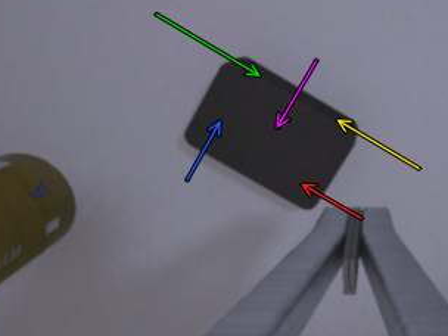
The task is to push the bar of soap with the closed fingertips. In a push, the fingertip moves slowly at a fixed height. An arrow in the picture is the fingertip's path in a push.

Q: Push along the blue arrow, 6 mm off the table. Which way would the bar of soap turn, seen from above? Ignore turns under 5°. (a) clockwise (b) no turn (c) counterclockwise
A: a
